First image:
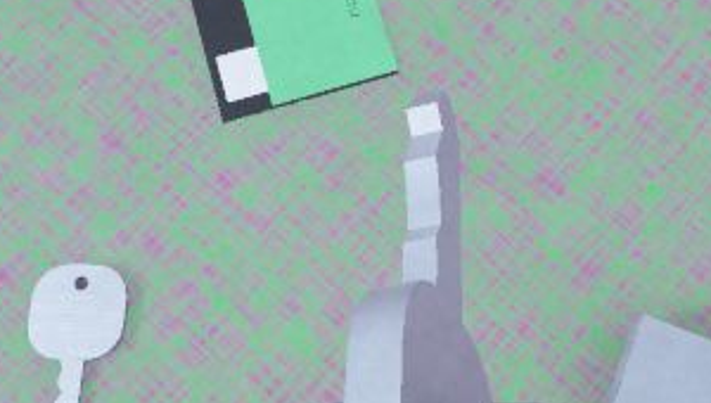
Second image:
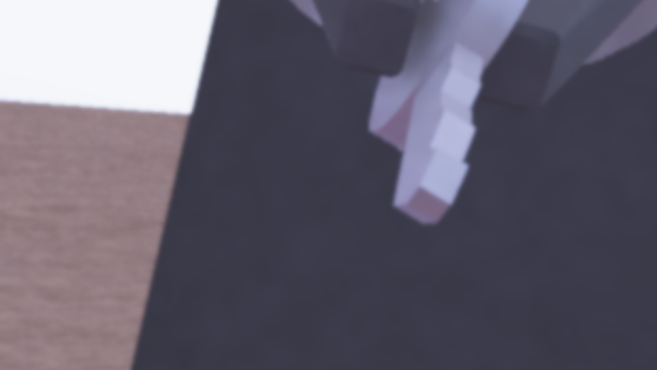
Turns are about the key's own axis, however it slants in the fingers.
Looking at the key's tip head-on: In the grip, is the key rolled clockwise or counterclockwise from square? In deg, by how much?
clockwise, 19°

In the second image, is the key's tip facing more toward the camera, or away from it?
toward

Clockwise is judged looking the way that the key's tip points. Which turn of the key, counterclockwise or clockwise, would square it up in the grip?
clockwise

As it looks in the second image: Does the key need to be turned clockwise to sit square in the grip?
no
